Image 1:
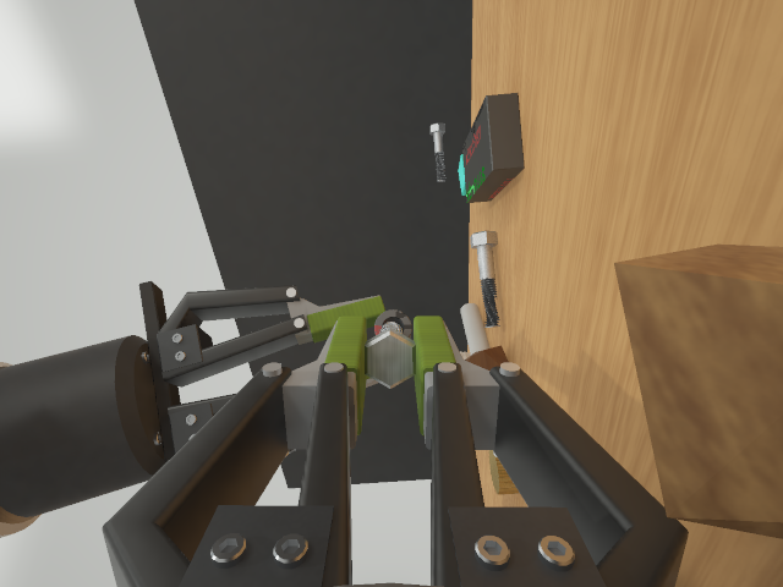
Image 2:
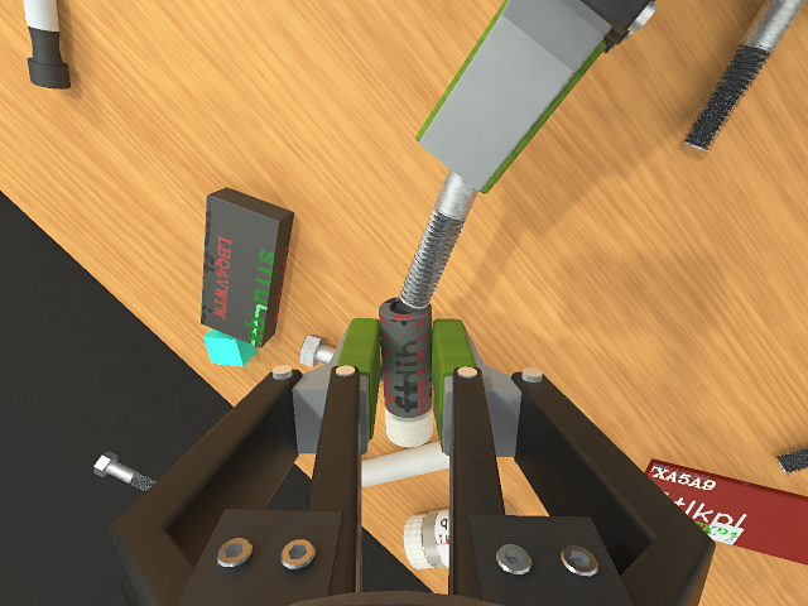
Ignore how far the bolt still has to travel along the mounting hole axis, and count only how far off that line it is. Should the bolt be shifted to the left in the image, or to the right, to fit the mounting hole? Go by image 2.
It should be shifted to the left.
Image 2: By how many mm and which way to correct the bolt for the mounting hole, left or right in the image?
2.7 mm left
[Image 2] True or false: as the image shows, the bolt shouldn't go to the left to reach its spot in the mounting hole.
False
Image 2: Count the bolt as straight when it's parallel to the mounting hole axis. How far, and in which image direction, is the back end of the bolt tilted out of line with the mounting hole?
21° to the right
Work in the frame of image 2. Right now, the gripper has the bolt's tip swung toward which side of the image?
Left
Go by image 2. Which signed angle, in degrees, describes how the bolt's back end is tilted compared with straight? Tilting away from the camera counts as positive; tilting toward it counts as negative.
-8°
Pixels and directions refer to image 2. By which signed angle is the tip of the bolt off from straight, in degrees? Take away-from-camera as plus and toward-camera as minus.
+8°
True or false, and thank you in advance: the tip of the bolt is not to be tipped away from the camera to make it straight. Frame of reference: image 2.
True
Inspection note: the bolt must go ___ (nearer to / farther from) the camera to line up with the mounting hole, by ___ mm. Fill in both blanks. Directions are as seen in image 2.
Farther from, 1.7 mm
